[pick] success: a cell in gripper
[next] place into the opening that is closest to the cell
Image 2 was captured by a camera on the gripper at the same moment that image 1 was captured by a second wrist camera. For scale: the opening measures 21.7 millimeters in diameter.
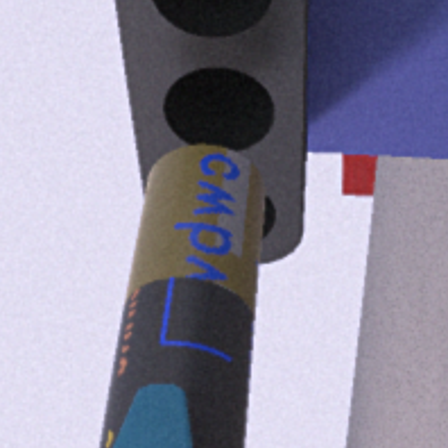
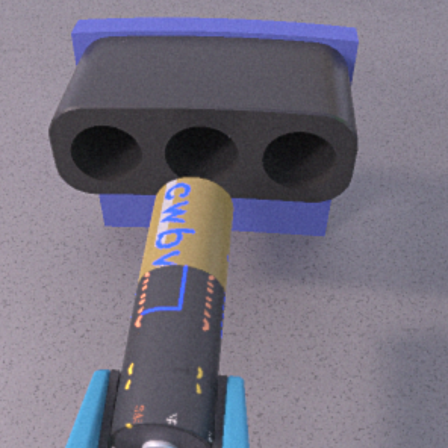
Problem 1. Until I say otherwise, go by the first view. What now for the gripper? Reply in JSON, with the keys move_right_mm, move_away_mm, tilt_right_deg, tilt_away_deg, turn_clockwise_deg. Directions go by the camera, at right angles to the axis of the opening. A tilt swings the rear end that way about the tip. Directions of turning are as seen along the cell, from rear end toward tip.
{"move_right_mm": 0.2, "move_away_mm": 0.0, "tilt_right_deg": 0, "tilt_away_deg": 0, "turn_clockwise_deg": 0}
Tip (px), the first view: [206, 187]
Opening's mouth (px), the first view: [218, 111]
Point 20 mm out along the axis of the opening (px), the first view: [208, 180]
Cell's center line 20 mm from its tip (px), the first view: [194, 271]
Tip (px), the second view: [194, 206]
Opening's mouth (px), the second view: [201, 156]
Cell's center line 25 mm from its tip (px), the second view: [183, 277]
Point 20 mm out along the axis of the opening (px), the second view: [194, 202]
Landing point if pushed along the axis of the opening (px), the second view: [201, 155]
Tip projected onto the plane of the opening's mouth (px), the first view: [218, 111]
